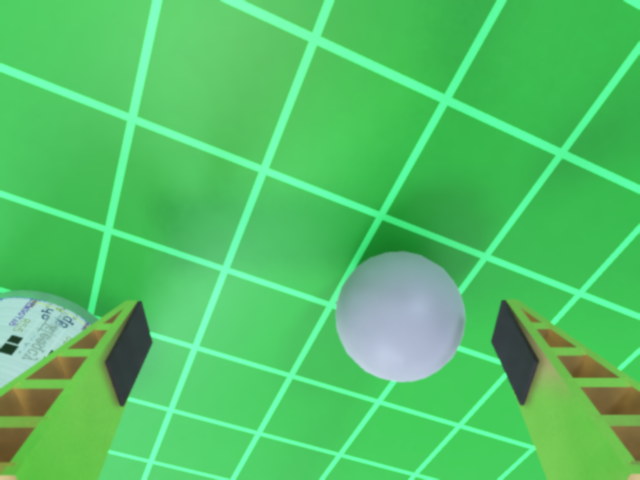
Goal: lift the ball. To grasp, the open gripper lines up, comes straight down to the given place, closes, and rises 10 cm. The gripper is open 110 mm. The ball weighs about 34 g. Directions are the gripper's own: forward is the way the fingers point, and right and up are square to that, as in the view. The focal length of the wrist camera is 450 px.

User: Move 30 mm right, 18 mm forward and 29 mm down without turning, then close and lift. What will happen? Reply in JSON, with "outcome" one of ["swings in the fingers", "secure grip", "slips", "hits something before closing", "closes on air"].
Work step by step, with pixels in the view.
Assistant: Open fingertips: (255, 348) and (542, 348)
Their height above the table: 28 mm
Way in: clear.
The fingers overlap it by 19 mm from their tips.
Width at the pads: 44 mm
Once gripped, the pads press on it about 15° from head-on.
Weight: about 34 g
Center of mass: (398, 315), 13 mm horizontally from the middle of where it's gripped
The pads can hold that.
Answer: {"outcome": "secure grip"}
